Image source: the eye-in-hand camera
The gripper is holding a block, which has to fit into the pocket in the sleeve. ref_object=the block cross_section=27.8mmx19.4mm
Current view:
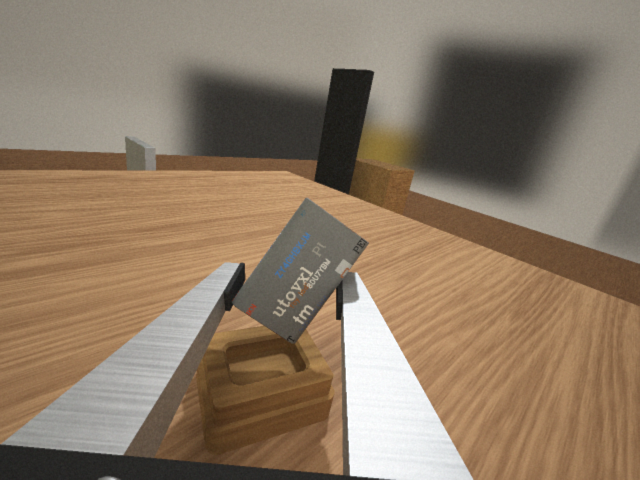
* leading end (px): [266, 315]
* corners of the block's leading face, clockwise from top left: [240, 288], [295, 325], [295, 346], [230, 304]
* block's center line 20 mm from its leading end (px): [296, 274]
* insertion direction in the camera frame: [-0.17, 0.91, 0.37]
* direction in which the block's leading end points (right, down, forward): [-0.59, 0.81, 0.06]
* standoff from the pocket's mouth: 16.5 mm
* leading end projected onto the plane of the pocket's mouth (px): [261, 348]
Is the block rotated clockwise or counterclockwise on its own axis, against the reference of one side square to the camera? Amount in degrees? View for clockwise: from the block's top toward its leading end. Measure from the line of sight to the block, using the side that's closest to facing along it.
counterclockwise, 7.4°
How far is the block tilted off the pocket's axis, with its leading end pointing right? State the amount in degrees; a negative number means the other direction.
-27.8
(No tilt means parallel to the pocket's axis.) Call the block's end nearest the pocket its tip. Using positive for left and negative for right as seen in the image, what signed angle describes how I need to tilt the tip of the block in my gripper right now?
-27.8°
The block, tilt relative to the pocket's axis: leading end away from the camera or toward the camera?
toward
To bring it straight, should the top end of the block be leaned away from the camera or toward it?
Lean it 13.9 degrees toward the camera.
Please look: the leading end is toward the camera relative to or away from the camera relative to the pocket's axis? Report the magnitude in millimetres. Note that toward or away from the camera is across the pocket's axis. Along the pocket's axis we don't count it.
away, 3.6 mm
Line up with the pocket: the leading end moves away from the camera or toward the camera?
toward
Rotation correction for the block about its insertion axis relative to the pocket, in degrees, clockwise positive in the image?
-27.9
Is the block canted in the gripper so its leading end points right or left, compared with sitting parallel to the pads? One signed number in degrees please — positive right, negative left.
-31.6
